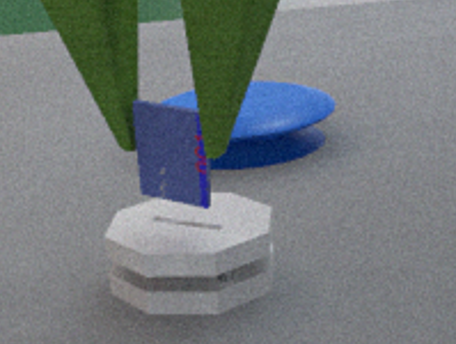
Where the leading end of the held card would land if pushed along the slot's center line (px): [177, 229]
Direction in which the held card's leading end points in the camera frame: [0.12, 0.83, 0.54]
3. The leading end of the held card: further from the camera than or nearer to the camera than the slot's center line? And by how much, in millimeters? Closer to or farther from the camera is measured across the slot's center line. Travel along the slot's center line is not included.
Nearer, 5 mm
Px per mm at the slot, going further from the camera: 1.2
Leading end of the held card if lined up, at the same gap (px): [183, 194]
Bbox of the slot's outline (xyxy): [151, 217, 222, 229]
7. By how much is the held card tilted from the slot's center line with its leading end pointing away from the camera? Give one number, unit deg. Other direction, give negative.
9
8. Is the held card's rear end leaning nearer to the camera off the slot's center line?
Yes
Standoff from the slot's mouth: 10 mm
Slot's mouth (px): [186, 223]
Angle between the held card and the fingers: 9°
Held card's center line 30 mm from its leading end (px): [169, 112]
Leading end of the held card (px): [175, 200]
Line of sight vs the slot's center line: 68°
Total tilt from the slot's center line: 9°
